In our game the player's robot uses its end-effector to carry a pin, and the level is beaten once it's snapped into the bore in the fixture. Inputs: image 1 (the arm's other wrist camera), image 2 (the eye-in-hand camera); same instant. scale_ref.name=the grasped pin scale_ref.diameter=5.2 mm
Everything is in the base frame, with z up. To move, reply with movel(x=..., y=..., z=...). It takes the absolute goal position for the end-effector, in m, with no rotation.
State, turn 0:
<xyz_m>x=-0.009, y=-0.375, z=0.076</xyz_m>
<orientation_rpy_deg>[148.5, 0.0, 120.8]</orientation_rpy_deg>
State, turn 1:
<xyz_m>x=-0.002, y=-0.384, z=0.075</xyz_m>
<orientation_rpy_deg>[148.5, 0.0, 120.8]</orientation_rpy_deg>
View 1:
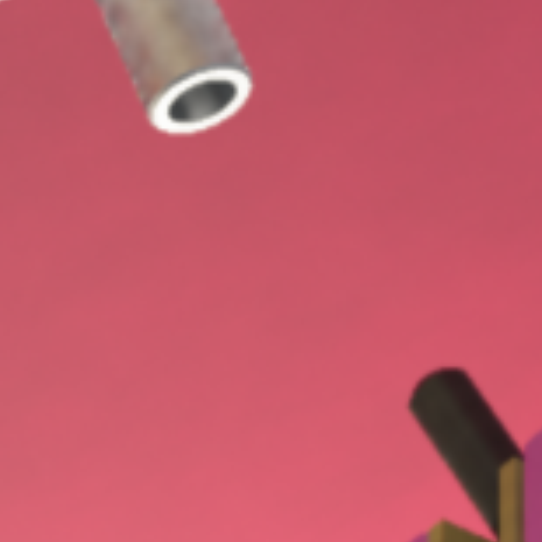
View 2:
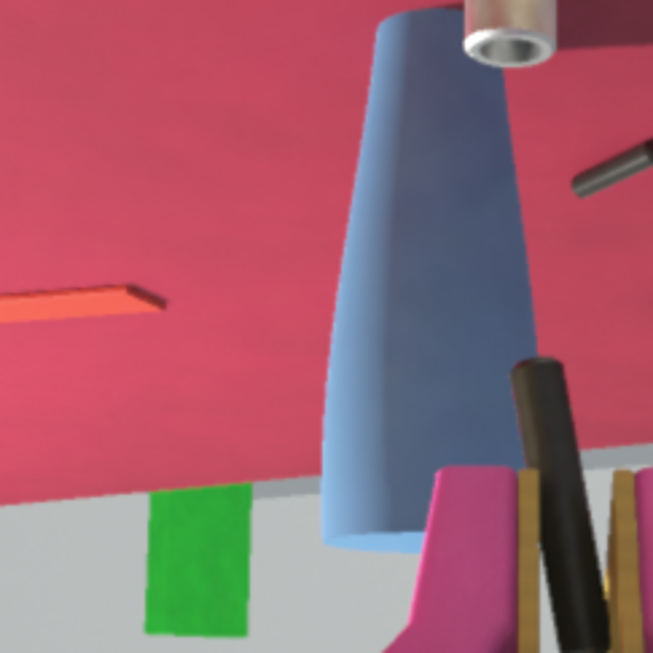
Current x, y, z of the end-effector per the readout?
x=-0.002, y=-0.384, z=0.075

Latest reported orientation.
[148.5, 0.0, 120.8]

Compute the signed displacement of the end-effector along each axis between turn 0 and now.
x=0.007, y=-0.009, z=-0.001

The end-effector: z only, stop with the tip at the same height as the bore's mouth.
movel(x=-0.002, y=-0.384, z=0.048)
